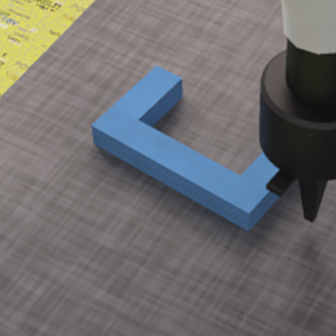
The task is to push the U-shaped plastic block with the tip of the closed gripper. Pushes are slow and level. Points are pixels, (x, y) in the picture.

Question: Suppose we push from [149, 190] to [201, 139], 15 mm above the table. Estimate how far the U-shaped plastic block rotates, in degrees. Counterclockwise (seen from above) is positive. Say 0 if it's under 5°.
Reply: 0
